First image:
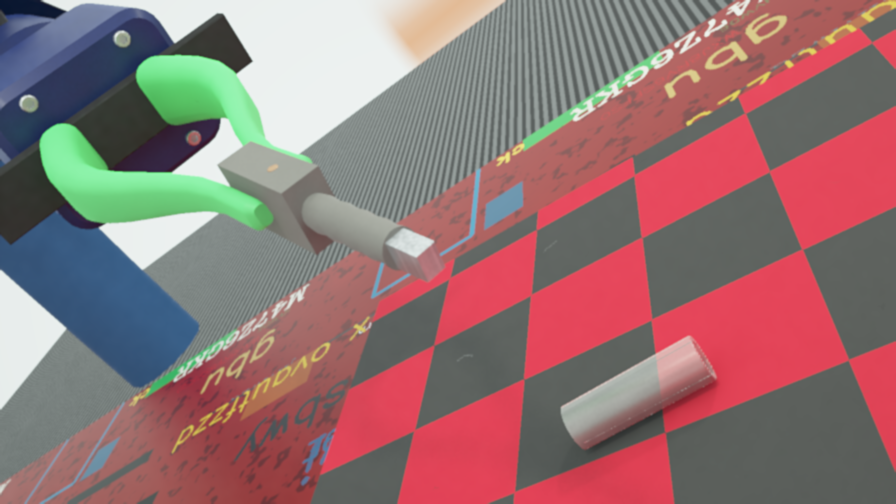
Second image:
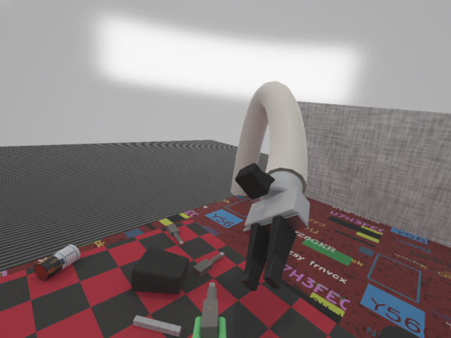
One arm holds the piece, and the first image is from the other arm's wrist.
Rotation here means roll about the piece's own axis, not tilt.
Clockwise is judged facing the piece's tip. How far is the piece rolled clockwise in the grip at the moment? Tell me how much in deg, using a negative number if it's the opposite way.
+3.5
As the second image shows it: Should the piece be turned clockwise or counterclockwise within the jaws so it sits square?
clockwise
